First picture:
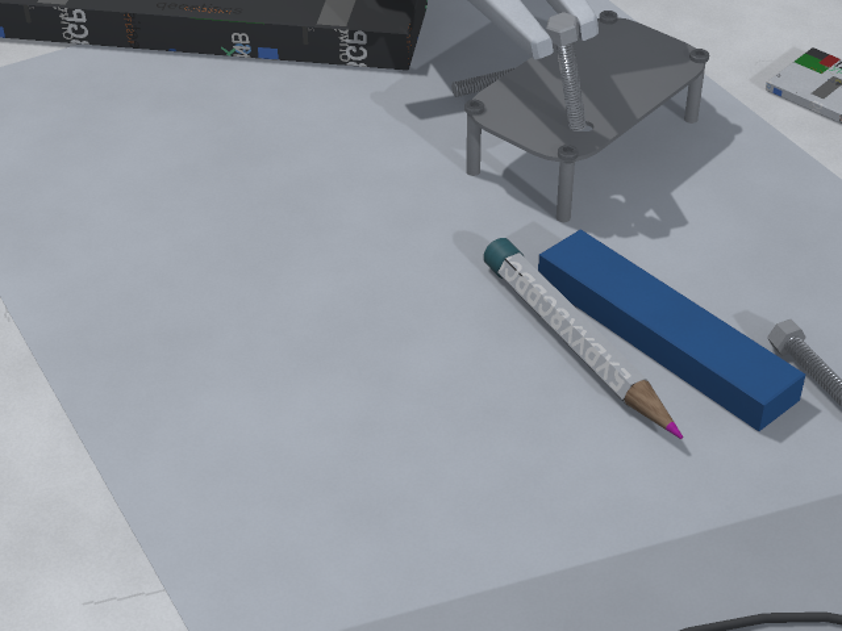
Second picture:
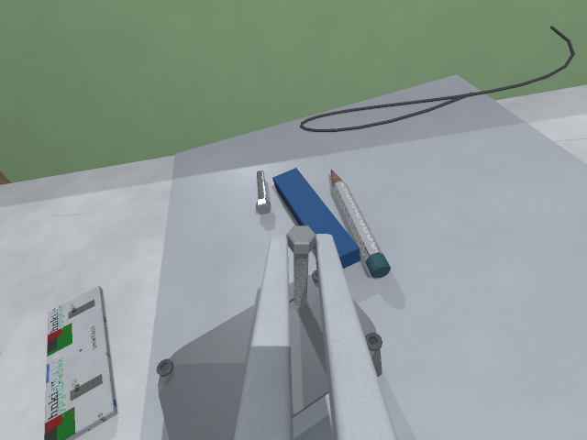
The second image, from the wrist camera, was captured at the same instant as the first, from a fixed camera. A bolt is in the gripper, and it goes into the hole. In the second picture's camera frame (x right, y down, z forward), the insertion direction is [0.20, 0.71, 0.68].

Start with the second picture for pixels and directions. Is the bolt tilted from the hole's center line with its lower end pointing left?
Yes

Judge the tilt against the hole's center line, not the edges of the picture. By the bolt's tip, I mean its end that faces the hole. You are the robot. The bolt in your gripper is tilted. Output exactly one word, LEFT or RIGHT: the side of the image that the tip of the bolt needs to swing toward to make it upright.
RIGHT

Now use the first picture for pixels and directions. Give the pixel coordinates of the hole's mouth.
(584, 126)

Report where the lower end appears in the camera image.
(577, 126)

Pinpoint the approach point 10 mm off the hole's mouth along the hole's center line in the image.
(586, 101)

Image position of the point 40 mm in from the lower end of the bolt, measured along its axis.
(563, 30)

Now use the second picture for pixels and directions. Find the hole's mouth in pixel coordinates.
(294, 303)

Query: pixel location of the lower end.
(300, 302)

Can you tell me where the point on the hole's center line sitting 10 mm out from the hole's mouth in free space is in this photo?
(290, 291)

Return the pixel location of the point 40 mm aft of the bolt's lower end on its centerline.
(301, 240)

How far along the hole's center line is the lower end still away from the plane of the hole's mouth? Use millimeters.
0.7 mm

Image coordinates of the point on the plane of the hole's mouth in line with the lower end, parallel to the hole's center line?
(300, 302)

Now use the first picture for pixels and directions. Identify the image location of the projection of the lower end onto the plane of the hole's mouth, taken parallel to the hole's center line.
(577, 127)

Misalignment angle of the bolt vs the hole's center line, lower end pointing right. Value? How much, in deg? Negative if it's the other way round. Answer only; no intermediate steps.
10

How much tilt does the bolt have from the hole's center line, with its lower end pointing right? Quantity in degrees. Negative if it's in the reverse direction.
10
